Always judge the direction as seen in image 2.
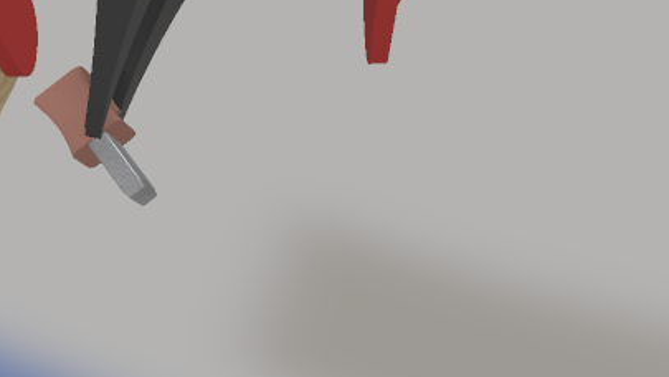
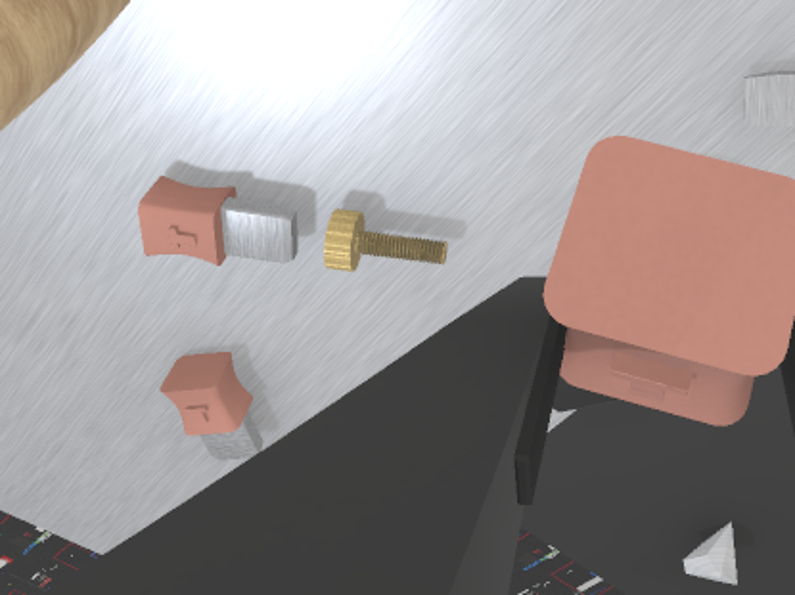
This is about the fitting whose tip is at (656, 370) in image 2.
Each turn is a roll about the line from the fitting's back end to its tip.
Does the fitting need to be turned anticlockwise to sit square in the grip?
yes
